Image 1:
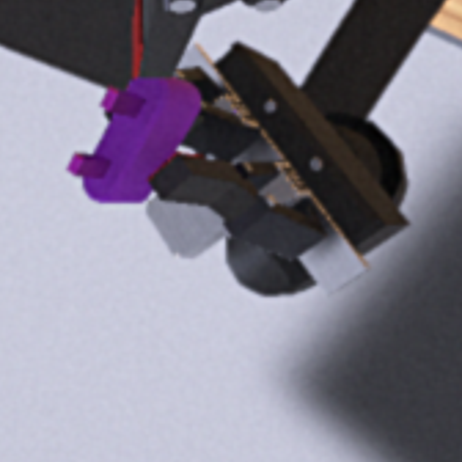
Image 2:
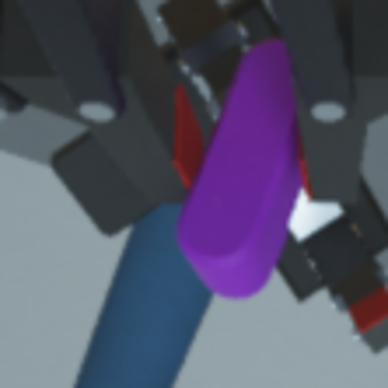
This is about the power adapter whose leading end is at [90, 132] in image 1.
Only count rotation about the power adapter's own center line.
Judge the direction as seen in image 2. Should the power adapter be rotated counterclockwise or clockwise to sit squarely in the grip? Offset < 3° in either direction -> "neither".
Counterclockwise

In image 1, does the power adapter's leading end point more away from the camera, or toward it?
Toward

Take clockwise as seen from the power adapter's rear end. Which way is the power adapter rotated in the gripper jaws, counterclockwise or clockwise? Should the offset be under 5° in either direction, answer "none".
Clockwise
